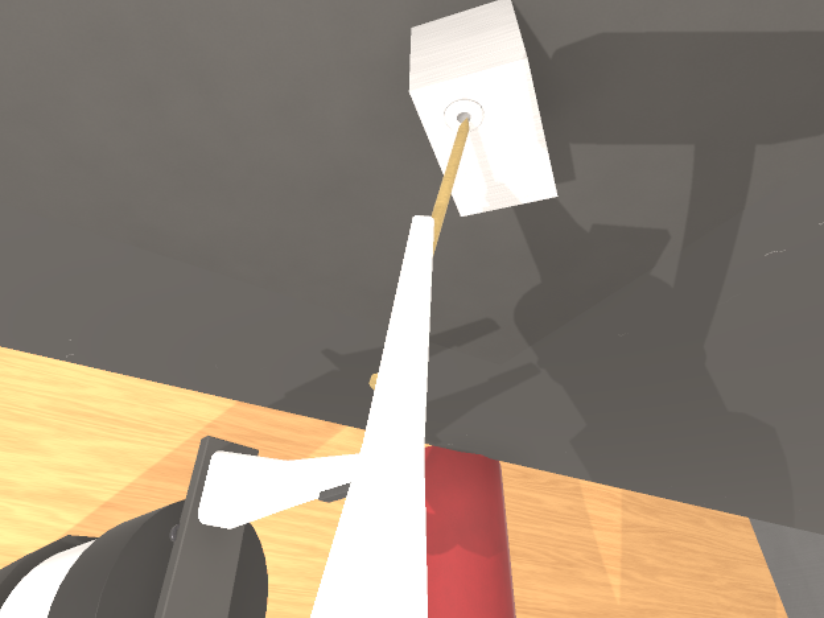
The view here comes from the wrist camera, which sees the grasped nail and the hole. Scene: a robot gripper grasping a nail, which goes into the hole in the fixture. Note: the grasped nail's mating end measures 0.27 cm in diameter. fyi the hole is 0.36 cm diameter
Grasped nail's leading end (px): [467, 118]
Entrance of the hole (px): [463, 117]
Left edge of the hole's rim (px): [456, 118]
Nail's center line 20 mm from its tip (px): [451, 172]
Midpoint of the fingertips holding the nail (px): [422, 242]
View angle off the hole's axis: 37°
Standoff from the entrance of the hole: 0 mm
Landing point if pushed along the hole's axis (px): [467, 117]
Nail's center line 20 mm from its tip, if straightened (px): [472, 172]
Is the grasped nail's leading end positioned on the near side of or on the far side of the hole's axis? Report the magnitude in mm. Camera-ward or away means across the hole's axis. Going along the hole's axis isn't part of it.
0 mm
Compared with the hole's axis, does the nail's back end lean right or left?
Left
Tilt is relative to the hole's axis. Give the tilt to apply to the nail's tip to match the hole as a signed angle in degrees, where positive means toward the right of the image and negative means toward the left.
-14°
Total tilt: 14°
